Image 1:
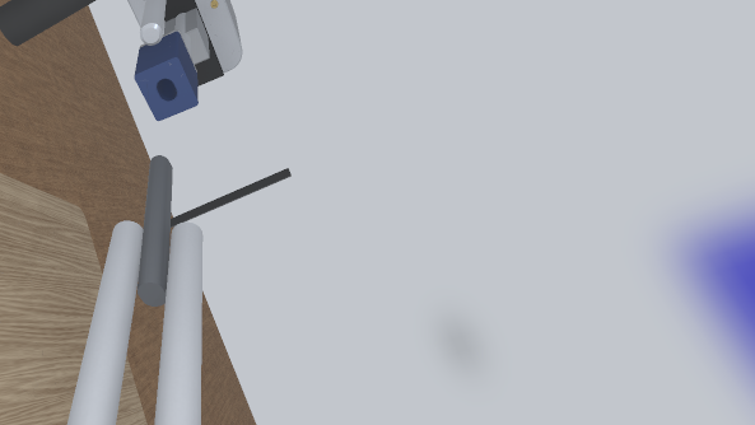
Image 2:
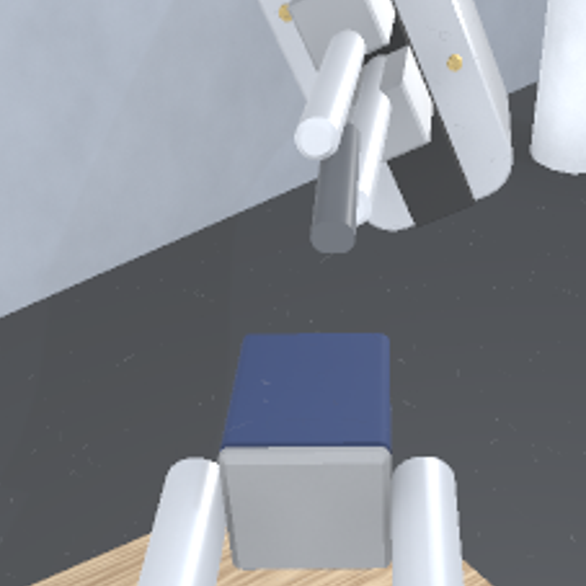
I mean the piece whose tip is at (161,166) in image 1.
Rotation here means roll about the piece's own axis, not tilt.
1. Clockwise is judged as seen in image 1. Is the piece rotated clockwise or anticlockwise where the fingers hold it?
anticlockwise
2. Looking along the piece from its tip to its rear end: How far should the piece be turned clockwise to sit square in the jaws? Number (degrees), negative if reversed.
-24
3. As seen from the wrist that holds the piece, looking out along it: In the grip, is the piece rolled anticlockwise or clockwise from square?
anticlockwise
